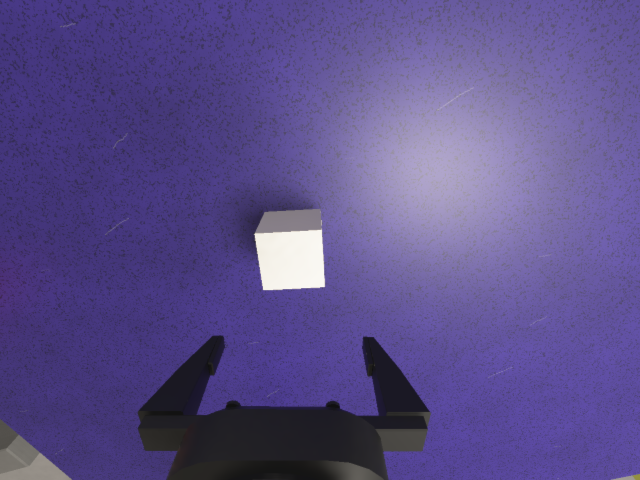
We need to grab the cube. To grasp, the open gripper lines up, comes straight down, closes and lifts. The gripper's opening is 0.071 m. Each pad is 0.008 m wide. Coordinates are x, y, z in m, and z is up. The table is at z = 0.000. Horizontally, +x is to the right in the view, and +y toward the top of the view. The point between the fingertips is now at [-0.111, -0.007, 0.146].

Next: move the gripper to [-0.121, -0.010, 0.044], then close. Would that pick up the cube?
Yes.
